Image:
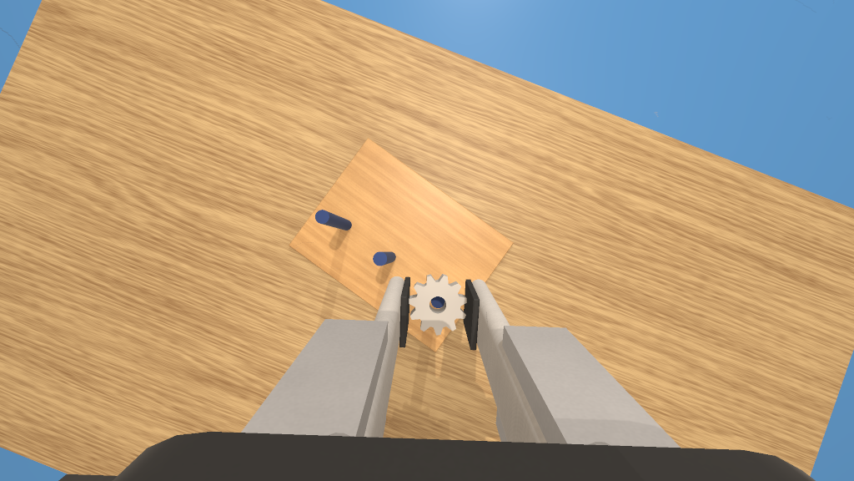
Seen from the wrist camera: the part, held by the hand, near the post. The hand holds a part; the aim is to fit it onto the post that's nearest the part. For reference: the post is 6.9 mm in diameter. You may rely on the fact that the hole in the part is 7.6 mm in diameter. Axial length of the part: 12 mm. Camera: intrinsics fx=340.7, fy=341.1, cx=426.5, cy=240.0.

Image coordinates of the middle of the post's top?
(438, 301)

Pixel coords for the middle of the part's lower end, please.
(436, 301)

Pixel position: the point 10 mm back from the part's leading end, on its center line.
(437, 304)

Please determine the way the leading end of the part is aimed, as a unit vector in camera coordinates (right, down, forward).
[-0.01, 0.03, 1.00]

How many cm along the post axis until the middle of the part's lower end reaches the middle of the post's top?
Can't tell exactly when looking along the axis: about 0.00 to 0.50 cm. A side view would settle it.

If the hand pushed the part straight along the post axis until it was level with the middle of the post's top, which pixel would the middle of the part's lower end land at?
(436, 301)

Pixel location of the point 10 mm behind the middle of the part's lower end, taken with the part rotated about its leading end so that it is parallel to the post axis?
(437, 304)

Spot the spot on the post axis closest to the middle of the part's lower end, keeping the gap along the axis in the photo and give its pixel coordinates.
(438, 301)

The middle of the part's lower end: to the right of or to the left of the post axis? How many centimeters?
Left, 0.06 cm

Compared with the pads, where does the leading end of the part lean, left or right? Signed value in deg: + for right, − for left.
0
